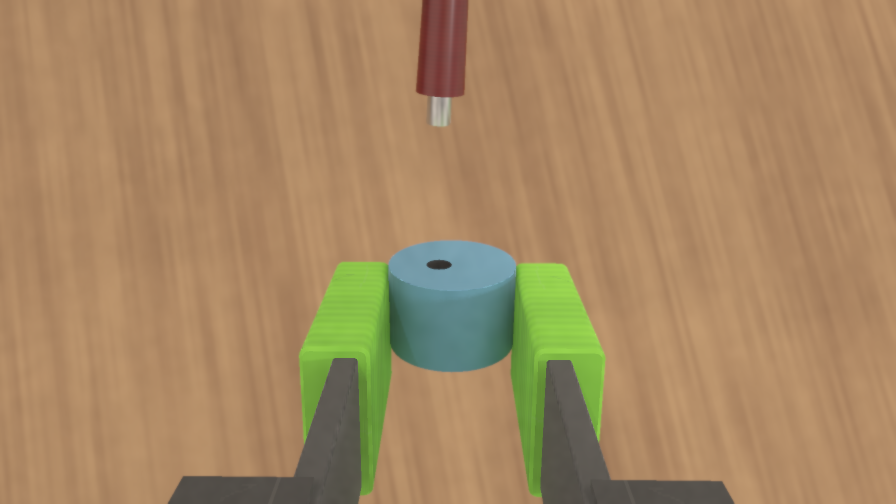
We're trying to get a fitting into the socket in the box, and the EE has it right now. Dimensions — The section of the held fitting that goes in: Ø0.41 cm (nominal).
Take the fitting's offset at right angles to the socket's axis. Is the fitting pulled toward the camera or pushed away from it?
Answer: pulled
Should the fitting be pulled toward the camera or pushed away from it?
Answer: pushed
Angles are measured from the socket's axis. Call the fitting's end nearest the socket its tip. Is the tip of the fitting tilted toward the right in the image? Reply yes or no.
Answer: no
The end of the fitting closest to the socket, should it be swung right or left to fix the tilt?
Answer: It should be swung right.
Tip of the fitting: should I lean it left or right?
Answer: Right.
